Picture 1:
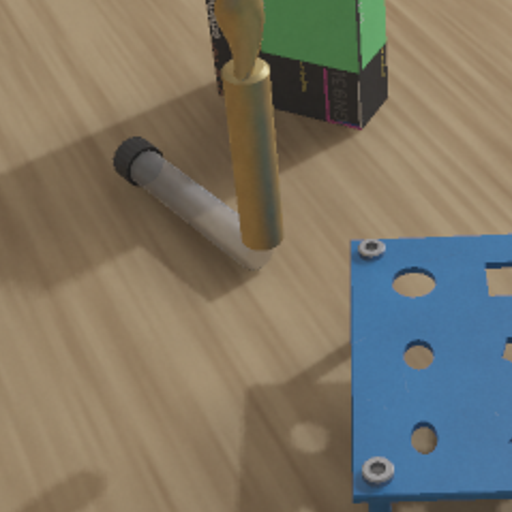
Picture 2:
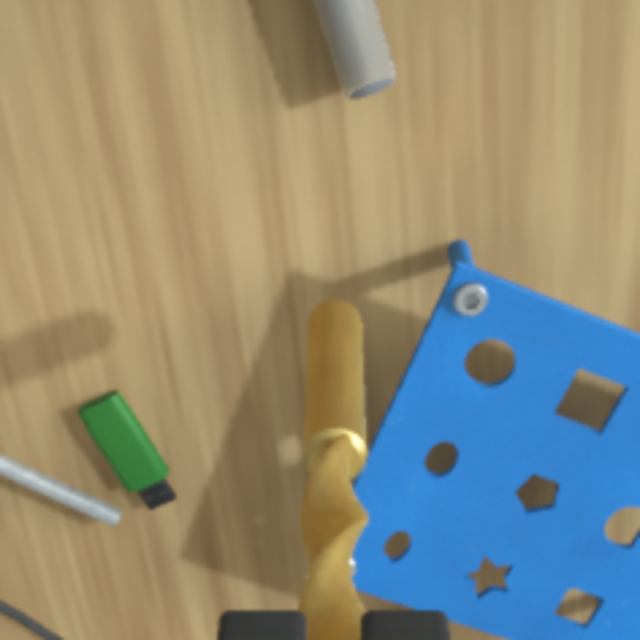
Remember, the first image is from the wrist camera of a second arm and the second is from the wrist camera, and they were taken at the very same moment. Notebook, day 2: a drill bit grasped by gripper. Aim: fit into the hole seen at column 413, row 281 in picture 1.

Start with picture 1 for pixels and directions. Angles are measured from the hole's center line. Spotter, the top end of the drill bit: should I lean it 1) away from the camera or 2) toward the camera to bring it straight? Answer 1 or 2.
1
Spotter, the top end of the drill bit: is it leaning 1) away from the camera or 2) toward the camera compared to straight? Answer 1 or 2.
2
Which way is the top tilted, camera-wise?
Toward the camera.
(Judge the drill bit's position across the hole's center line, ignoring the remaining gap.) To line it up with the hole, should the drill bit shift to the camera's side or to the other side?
the camera's side
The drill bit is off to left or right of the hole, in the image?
Left
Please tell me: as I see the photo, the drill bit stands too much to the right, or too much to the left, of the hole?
Too much to the left
